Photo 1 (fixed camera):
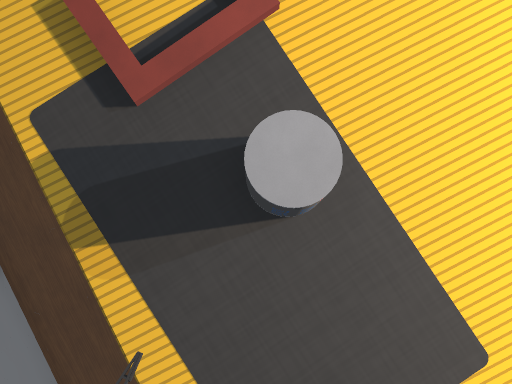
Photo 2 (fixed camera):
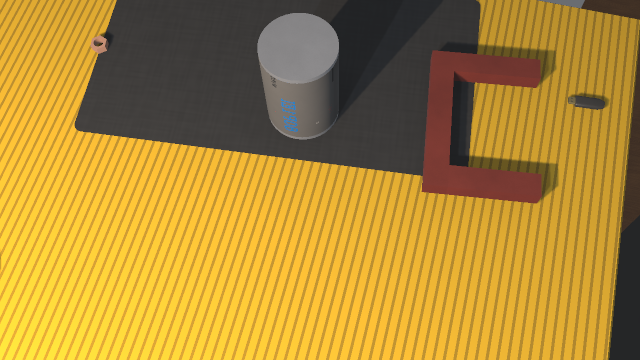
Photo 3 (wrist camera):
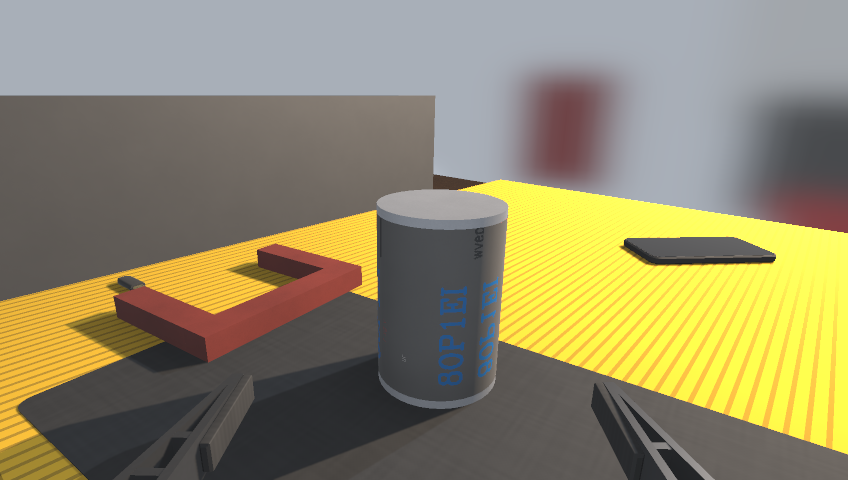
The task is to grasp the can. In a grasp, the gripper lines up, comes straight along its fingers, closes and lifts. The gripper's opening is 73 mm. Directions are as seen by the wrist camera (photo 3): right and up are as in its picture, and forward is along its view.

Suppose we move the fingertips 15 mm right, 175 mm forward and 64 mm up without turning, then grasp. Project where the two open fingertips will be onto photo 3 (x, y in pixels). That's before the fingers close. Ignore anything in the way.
(387, 183) and (513, 186)

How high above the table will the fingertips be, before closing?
118 mm

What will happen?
The fingers miss it, and close on air.
